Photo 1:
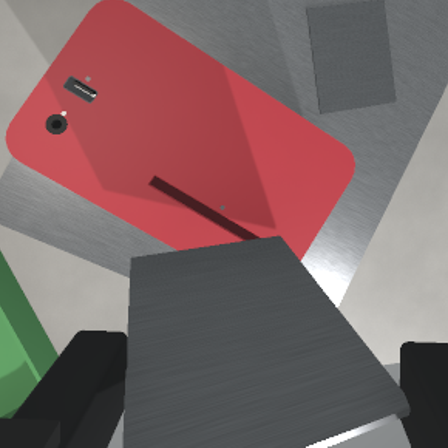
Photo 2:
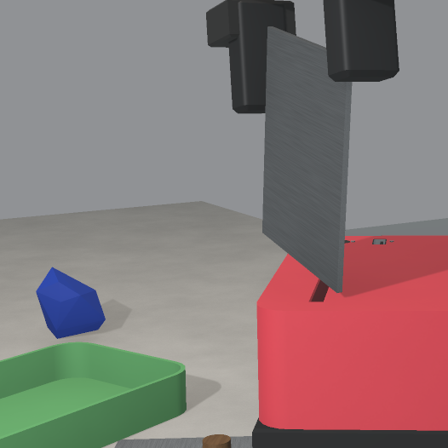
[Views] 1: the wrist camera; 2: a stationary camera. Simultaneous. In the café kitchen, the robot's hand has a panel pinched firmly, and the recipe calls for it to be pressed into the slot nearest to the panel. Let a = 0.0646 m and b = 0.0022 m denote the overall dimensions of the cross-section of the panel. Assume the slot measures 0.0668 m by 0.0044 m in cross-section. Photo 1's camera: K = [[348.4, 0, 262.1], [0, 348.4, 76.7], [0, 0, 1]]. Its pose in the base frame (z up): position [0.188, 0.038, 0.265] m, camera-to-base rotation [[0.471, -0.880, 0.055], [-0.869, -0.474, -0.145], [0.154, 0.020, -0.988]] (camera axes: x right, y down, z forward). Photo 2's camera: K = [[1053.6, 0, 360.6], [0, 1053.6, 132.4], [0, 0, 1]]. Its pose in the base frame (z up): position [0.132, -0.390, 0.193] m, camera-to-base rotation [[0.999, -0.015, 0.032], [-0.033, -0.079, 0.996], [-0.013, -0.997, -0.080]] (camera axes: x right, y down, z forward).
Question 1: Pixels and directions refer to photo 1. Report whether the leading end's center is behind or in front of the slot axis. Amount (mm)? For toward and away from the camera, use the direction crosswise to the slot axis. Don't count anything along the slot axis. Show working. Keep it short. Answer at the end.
Photo 1: leading end at [210, 247], slot at [215, 217]
Photo 2: leading end at [299, 260], slot at [325, 280]
Let g be the gap along the axis, d the offset away from photo 1's camera, and s the offset to the right in photo 1
s ≈ -2.6 mm
In photo 1 it looks 11.9 mm out along the axis: 0.39 g + 0.92 d + 0.02 s = 11.9
In photo 2 it looks 7.5 mm out along the axis: 0.98 g - 0.11 d - 0.19 s = 7.5
Solving: g = 8.2 mm, d = 9.5 mm
=> behind, 9.5 mm

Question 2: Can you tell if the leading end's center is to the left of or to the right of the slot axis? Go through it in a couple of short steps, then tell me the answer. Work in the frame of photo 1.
Leading end at [210, 247], slot at [215, 217]
Gap along the axis ≈ 8.3 mm
Pushed straight in, it lands at [210, 238]
Its miss has a component of 5.8 px to the left
Scale that way ≈ 2.23 px/mm
Offset = 5.8 / 2.23 = 2.6 mm
=> left

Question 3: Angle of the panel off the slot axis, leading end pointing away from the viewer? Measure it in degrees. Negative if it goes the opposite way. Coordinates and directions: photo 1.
-2

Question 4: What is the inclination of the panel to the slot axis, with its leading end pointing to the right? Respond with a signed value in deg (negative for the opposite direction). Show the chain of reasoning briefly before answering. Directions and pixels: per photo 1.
Leading end at [210, 247]
50 mm back along its center line: [243, 335]
If it were straight, that would be at [211, 335]
The difference has a component of 31.7 px to the right
At about 3.46 px/mm, that's 31.7 / 3.46 = 9.2 mm
Its back end leans asin(9.2 / 50) = 11° that way, so its leading end points to the left
=> -11

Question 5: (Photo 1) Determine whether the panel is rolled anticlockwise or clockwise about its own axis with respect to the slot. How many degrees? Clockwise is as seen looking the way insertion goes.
anticlockwise, 32°

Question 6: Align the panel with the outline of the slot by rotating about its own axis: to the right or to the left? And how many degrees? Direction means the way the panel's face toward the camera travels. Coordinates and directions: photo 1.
right, 32°

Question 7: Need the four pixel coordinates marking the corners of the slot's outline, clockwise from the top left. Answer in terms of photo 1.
[154, 176], [278, 248], [273, 256], [149, 184]

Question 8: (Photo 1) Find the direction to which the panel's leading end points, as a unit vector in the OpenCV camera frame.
[-0.33, -0.06, 0.94]

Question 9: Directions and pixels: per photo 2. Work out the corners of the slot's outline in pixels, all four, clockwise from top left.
[327, 262], [337, 262], [322, 301], [310, 301]

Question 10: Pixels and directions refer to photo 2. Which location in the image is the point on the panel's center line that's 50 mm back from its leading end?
[304, 132]

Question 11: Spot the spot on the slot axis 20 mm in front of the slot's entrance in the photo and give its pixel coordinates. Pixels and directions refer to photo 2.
[324, 228]

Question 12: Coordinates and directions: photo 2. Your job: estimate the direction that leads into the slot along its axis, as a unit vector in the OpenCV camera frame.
[0.01, 1.00, 0.08]

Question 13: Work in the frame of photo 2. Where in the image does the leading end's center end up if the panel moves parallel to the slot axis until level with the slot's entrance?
[299, 282]

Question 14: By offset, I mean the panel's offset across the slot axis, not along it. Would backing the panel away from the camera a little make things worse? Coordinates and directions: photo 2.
No

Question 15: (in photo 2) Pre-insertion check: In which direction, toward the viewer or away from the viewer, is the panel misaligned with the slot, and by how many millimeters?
Toward the viewer, 2.3 mm
